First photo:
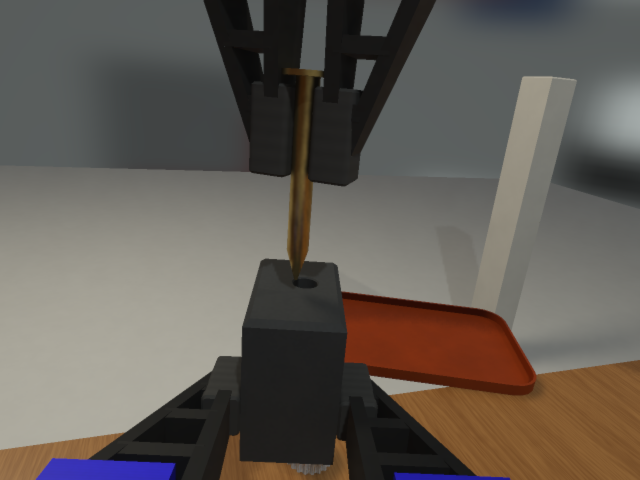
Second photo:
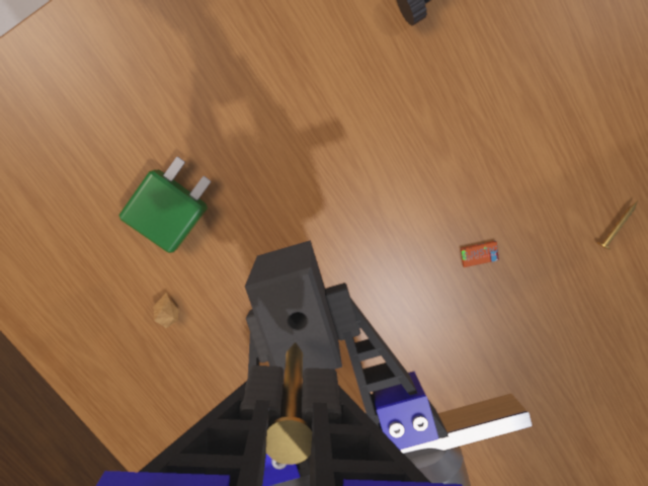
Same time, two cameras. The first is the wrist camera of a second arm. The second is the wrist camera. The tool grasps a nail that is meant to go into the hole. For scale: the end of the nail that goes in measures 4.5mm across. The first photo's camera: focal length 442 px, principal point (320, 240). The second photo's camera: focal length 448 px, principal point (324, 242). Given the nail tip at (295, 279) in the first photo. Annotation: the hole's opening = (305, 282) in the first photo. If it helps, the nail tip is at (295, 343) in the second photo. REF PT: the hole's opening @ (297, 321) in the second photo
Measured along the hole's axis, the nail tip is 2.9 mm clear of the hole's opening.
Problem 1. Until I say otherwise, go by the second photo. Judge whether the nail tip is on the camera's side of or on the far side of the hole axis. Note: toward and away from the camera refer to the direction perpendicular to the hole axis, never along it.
far side
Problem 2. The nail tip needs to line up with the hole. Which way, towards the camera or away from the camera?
towards
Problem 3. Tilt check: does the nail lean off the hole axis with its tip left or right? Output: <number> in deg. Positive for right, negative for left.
0
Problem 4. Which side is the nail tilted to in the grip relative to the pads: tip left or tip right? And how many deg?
0 degrees
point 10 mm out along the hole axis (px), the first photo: (308, 240)
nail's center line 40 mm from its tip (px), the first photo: (308, 79)
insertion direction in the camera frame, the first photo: [-0.08, 0.94, 0.33]
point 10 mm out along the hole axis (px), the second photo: (296, 337)
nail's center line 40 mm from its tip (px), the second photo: (289, 437)
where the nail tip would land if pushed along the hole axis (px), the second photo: (295, 338)
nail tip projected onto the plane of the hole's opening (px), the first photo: (294, 291)
